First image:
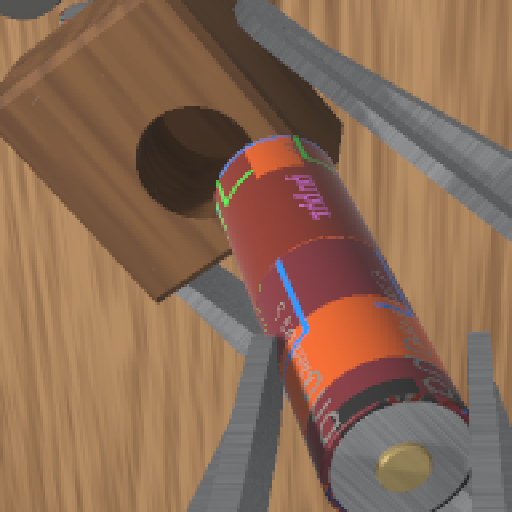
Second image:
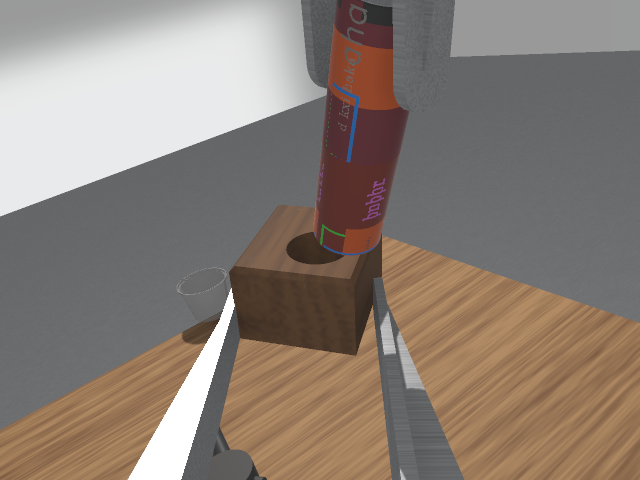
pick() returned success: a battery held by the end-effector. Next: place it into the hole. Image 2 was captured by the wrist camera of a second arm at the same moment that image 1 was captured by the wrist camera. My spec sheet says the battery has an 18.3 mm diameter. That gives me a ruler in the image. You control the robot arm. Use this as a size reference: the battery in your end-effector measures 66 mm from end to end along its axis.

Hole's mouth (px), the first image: [196, 163]
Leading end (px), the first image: [276, 190]
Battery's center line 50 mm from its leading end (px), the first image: [366, 385]
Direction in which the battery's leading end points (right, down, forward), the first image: [-0.27, -0.49, 0.83]
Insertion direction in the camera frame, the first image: [0.03, -0.45, 0.89]
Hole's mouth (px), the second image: [318, 247]
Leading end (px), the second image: [346, 231]
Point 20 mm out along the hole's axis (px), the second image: [313, 185]
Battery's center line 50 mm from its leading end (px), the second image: [374, 61]
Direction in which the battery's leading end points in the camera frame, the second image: [-0.08, 0.68, 0.72]
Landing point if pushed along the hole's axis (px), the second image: [348, 264]
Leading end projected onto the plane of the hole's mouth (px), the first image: [283, 161]

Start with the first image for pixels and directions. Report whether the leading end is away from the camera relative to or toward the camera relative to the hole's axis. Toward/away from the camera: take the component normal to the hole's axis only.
Toward

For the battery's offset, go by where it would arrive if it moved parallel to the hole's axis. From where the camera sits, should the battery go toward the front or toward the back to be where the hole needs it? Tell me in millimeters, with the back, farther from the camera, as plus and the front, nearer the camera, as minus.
+4.4 mm
